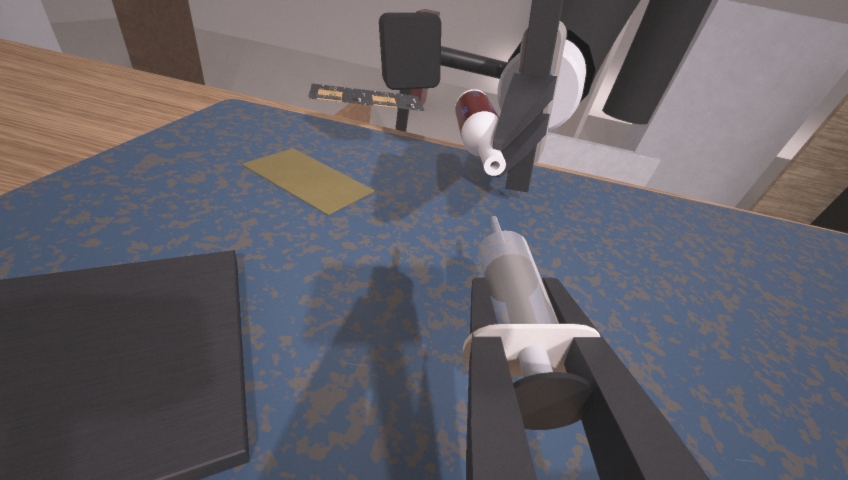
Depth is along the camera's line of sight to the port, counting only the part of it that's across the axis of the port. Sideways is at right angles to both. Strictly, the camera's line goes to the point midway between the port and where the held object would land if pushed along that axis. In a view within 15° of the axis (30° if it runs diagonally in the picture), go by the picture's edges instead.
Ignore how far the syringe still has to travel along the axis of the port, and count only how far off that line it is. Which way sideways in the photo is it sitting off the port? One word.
left
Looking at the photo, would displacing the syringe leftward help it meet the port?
No
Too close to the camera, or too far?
Too far.
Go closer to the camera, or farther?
Closer.
